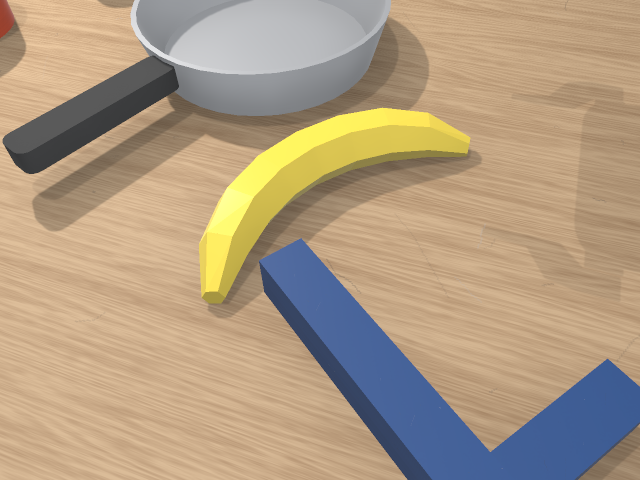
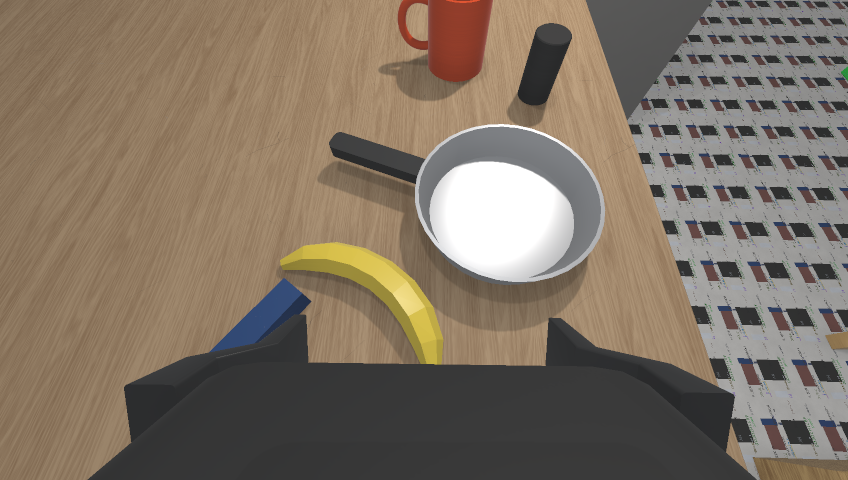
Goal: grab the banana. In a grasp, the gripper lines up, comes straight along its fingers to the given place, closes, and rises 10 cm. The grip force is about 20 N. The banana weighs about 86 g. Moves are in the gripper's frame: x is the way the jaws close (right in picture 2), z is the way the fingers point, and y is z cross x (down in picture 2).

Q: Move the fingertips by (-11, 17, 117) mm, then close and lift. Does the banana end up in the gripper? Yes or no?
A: No

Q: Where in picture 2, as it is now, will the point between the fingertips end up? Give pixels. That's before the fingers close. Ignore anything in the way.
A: (414, 294)

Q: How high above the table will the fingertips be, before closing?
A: 29 mm
